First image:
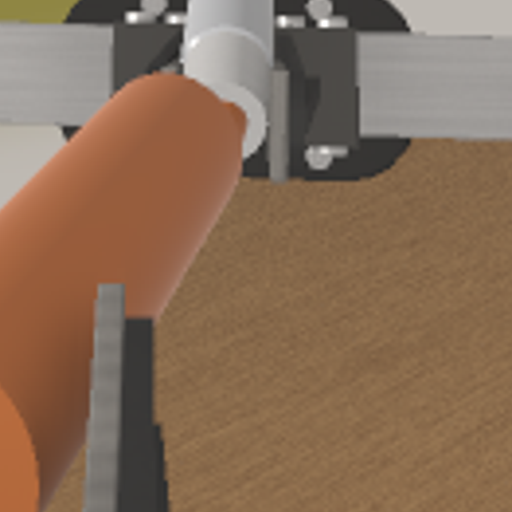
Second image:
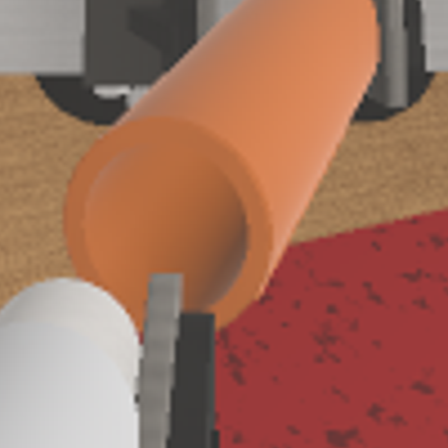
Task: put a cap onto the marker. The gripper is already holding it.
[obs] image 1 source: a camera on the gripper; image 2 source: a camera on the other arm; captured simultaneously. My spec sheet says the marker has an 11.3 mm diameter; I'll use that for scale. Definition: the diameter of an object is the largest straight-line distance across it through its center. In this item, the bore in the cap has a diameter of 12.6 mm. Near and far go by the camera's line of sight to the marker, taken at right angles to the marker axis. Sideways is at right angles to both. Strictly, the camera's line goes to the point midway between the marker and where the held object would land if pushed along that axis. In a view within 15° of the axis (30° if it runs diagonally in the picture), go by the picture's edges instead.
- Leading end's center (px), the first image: (170, 147)
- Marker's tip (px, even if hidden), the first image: (222, 160)
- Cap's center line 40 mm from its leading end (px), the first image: (26, 331)
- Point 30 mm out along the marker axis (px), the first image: (212, 337)
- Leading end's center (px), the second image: (165, 229)
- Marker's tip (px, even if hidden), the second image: (78, 324)
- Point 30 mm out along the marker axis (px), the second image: (121, 225)
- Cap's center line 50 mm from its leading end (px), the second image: (297, 53)
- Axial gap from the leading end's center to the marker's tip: 6.1 mm
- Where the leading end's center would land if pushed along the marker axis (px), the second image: (158, 249)
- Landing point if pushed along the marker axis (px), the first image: (174, 118)
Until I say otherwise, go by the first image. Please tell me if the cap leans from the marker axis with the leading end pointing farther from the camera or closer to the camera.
Farther
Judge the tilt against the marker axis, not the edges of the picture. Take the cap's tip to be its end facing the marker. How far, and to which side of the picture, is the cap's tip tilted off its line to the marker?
13.0° to the right
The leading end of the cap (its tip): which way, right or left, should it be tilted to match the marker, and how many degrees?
Left, 13.0°
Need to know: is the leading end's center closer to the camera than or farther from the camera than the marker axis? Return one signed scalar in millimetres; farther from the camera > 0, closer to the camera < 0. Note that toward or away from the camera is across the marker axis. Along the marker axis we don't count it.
-4.4
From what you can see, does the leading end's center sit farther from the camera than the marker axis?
No
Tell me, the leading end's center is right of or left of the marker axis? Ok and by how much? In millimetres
Left, 5.8 mm
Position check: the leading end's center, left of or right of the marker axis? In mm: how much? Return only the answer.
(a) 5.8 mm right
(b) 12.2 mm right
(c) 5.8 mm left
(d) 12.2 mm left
c
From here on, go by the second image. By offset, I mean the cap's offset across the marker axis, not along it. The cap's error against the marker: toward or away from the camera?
Toward
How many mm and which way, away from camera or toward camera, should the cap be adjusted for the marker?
6.5 mm away from the camera.
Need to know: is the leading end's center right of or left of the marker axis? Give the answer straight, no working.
Right
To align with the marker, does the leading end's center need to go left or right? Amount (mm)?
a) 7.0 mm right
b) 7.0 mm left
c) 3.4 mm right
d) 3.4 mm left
d
